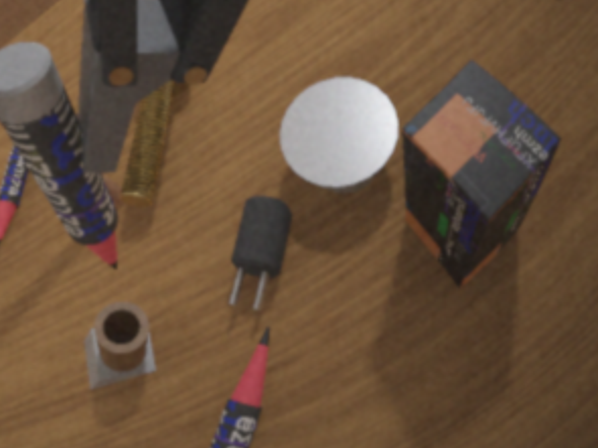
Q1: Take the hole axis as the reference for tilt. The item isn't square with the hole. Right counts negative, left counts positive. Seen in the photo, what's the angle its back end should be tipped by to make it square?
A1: -9°
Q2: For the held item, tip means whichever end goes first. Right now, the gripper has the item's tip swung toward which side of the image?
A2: Right
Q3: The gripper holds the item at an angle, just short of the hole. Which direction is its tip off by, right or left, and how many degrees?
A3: Right, 9 degrees
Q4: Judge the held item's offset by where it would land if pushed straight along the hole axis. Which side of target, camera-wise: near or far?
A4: Far.
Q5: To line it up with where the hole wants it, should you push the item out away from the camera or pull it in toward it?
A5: Pull in
